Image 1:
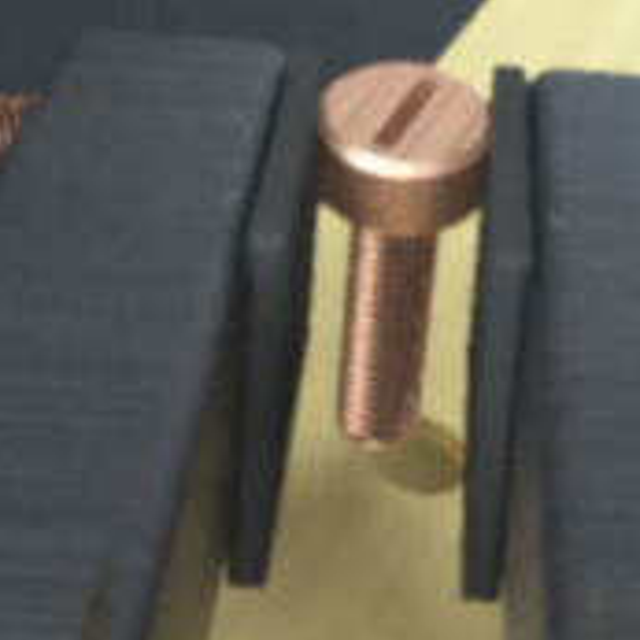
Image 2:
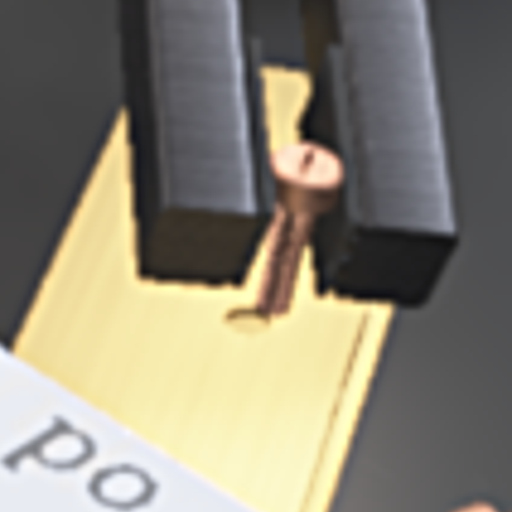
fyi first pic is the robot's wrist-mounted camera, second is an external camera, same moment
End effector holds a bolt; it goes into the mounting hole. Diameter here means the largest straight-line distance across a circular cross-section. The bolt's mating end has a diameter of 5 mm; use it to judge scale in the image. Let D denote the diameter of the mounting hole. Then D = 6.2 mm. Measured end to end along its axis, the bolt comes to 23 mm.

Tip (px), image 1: (376, 419)
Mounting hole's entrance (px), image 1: (419, 455)
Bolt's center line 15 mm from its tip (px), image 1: (395, 228)
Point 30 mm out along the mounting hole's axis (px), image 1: (555, 72)
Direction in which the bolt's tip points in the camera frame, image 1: [-0.14, 0.79, 0.60]
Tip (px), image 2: (272, 307)
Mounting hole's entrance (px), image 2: (248, 320)
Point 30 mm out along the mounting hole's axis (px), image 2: (254, 134)
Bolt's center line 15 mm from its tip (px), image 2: (294, 215)
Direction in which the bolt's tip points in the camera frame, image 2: [-0.10, 0.87, 0.49]
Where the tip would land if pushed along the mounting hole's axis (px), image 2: (271, 319)
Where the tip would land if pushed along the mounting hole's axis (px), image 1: (368, 443)
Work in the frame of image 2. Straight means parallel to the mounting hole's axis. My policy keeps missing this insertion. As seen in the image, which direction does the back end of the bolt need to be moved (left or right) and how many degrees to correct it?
Left, 9 degrees
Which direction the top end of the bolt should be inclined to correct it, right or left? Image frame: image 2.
It should be inclined to the left.
